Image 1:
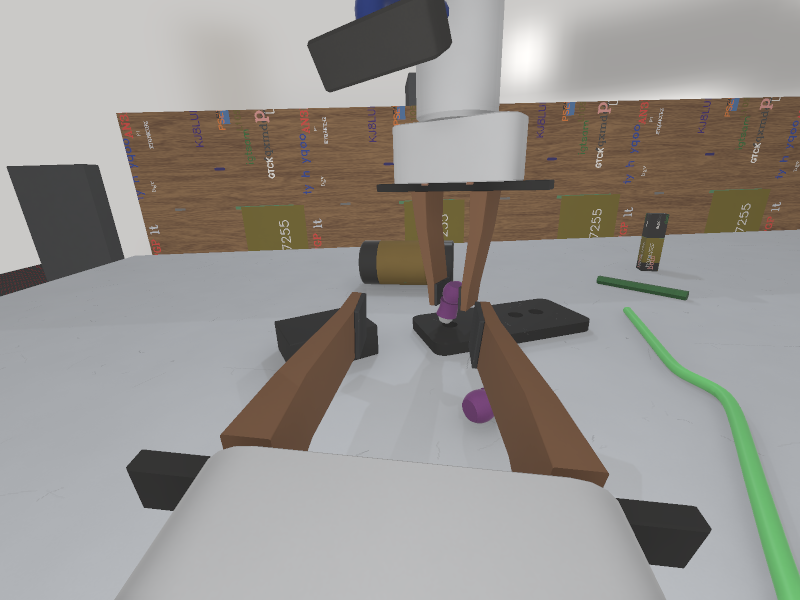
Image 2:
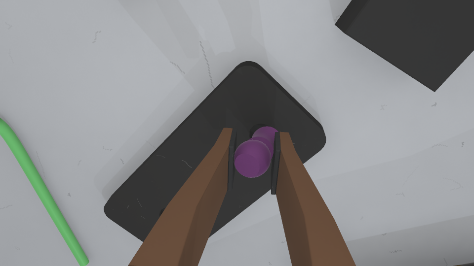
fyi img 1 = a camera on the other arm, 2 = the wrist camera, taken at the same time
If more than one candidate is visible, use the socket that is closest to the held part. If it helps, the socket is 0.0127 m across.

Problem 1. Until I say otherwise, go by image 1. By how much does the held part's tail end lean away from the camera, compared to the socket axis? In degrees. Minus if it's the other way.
-9
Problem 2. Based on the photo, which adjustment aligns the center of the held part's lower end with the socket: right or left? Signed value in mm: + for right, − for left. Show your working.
Tip at [444, 320], socket at [449, 324]
Gap along the axis ≈ 3.2 mm
Pushed straight in, it lands at [444, 323]
Its miss has a component of 5.3 px left
Scale that way ≈ 1.21 px/mm
Offset = 5.3 / 1.21 = 4.4 mm
Answer: +4.4
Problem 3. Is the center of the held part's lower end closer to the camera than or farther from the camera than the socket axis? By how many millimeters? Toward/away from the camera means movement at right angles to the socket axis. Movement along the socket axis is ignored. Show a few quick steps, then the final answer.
Image 1: tip at [444, 320], socket at [449, 324]
Image 2: tip at [269, 136], socket at [260, 134]
Let g be the gap along the axis, d the offset away from image 1's camera, and s the offset to the right in image 1
s ≈ -4.3 mm
In image 1 it looks 3.4 mm out along the axis: 0.92 g + 0.38 d = 3.4
In image 2 it looks 0.9 mm out along the axis: 0.45 g + 0.82 d + 0.35 s = 0.9
Solving: g = 3.2 mm, d = 1.2 mm
Answer: 1.2 mm farther
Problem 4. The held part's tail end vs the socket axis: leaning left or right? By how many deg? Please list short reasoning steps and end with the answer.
Tip at [444, 320]
30 mm back along its center line: [454, 289]
If it were straight, that would be at [444, 285]
The difference has a component of 9.9 px right
At about 1.27 px/mm, that's 9.9 / 1.27 = 7.8 mm
Its tail end leans asin(7.8 / 30) = 15° that way, so its tip points left
Answer: 15° right
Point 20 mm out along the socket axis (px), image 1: [450, 301]
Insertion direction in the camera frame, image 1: [0.03, 0.95, 0.32]
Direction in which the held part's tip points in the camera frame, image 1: [-0.21, 0.85, 0.49]
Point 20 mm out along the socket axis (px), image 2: [260, 152]
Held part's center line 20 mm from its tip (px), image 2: [256, 152]
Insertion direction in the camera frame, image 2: [0.08, -0.45, 0.89]
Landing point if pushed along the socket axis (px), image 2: [269, 133]
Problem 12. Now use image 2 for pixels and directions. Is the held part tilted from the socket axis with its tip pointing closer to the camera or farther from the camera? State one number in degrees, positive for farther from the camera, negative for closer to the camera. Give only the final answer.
+3
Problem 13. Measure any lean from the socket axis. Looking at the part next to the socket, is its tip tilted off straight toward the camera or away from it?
Its tip is tilted off away from the camera.
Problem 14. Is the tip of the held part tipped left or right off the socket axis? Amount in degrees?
17° right
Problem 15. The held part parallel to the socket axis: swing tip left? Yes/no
Yes
